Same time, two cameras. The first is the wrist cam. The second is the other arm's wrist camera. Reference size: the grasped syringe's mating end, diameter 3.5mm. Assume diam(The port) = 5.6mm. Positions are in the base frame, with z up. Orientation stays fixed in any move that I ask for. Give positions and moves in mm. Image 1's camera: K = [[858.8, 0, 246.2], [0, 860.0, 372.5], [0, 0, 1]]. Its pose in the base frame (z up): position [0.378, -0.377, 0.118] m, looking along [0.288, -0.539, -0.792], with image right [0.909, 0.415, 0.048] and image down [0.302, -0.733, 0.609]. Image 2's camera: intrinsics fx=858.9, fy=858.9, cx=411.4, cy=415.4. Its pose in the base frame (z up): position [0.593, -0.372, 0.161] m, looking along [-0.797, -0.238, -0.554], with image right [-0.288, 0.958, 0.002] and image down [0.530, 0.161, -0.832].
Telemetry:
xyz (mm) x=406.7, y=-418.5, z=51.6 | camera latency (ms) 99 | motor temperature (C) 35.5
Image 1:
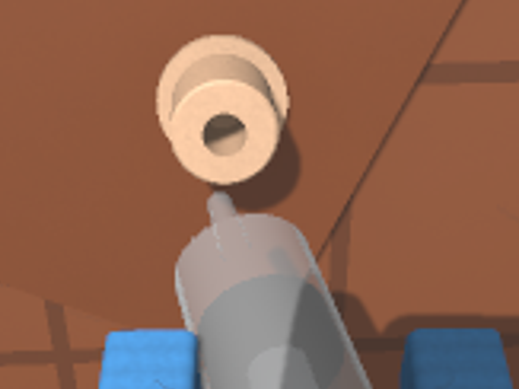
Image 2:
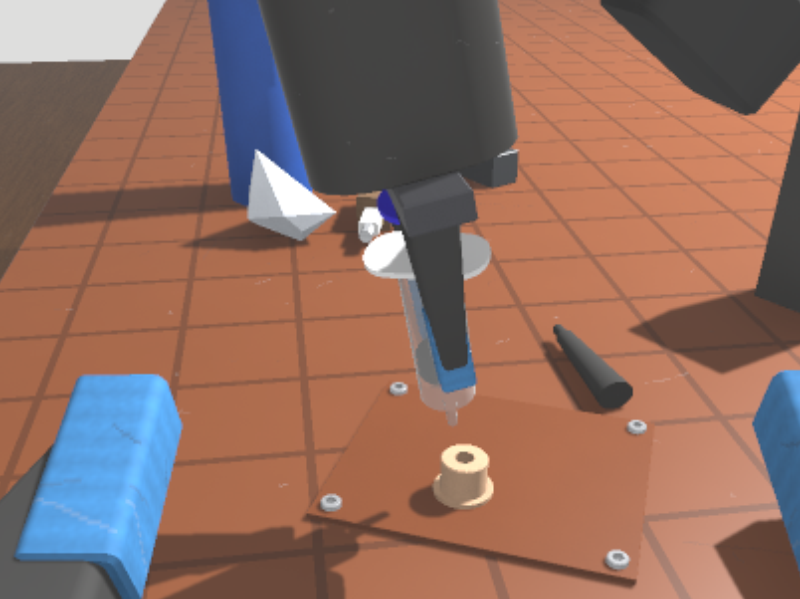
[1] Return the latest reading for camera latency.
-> 99 ms

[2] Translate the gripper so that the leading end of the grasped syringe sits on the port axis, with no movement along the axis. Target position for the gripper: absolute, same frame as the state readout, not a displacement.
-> x=406.2, y=-414.9, z=51.6
